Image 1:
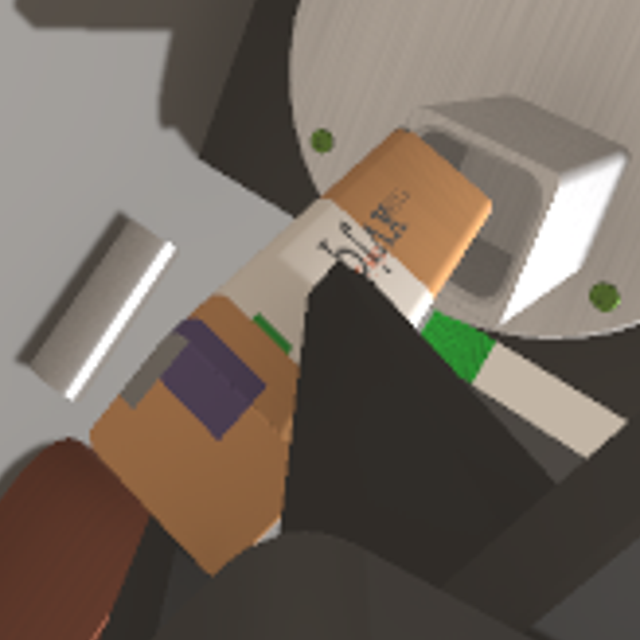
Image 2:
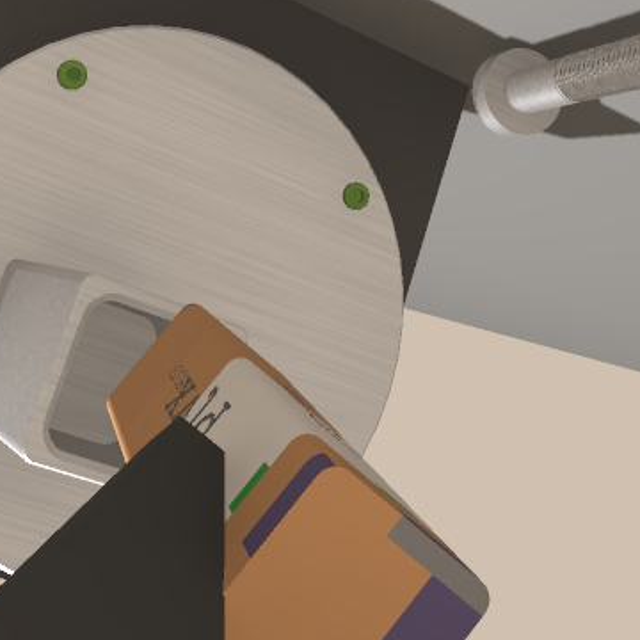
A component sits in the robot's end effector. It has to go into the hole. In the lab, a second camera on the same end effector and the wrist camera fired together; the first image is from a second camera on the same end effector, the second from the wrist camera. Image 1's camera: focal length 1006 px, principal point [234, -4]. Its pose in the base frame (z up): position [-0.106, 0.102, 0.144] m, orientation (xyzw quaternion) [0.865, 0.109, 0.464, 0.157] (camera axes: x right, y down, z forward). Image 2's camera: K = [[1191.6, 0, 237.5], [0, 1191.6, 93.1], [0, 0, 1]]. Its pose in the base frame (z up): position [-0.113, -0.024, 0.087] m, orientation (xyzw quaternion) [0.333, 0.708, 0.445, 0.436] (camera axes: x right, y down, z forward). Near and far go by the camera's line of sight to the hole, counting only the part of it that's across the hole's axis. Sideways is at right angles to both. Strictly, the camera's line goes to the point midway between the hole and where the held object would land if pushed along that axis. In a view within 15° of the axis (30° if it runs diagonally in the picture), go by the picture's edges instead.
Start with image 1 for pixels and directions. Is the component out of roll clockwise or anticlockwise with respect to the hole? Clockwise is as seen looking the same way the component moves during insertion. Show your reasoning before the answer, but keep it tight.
Across its leading end, its midline runs from [367, 162] to [459, 245]
Matched to the hole, that would run from [358, 177] to [468, 230]
So it's rolled about 19° clockwise
=> Clockwise
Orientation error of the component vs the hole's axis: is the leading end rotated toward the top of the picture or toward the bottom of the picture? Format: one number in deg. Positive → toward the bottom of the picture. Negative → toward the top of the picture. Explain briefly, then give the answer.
Leading end at [412, 203]
50 mm back along its center line: [296, 338]
If it were straight, that would be at [260, 253]
The difference has a component of 92.4 px toward the bottom of the picture
At about 8.02 px/mm, that's 92.4 / 8.02 = 11.5 mm
Its tail end leans asin(11.5 / 50) = 13° that way, so its leading end points toward the top of the picture
=> -13
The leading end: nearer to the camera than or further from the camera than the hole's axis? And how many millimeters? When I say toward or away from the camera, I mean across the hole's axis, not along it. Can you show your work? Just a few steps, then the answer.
Image 1: leading end at [412, 203], hole at [455, 214]
Image 2: leading end at [197, 393], hole at [140, 392]
Let g be the gap along the axis, d the offset away from image 1's camera, and s the offset downward in image 1
s ≈ -4.1 mm
In image 1 it looks 6.0 mm out along the axis: 0.38 g + 0.92 d + 0.03 s = 6.0
In image 2 it looks 8.0 mm out along the axis: 0.36 g - 0.73 d - 0.58 s = 8.0
Solving: g = 15.8 mm, d = 0.1 mm
=> 0.1 mm further
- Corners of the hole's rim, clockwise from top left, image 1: [421, 124], [543, 185], [489, 308], [374, 239]
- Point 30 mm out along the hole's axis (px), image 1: [386, 240]
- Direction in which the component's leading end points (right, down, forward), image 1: [0.45, -0.17, 0.87]
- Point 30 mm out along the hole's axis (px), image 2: [210, 423]
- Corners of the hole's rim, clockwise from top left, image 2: [98, 294], [230, 342], [182, 488], [43, 446]
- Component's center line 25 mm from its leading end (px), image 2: [229, 443]
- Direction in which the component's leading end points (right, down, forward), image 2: [-0.20, -0.01, 0.98]
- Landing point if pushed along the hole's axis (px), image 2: [162, 379]
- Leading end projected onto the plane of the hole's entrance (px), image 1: [446, 192]
